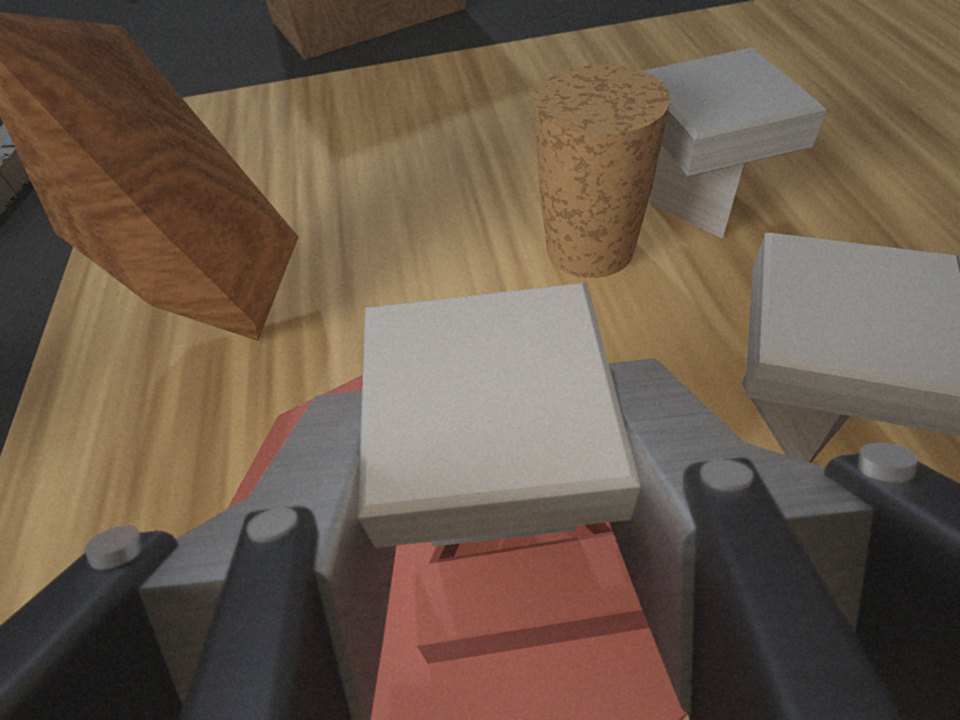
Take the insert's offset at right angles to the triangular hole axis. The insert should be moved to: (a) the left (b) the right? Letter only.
b

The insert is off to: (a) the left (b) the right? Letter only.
a

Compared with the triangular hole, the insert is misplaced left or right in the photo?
Left

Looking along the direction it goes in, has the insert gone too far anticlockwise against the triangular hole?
No

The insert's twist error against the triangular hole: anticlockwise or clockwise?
The twist error is clockwise.

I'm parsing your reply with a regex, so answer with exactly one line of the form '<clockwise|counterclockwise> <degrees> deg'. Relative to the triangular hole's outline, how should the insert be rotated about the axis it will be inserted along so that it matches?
counterclockwise 3 deg

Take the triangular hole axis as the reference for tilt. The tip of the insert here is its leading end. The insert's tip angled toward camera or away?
away
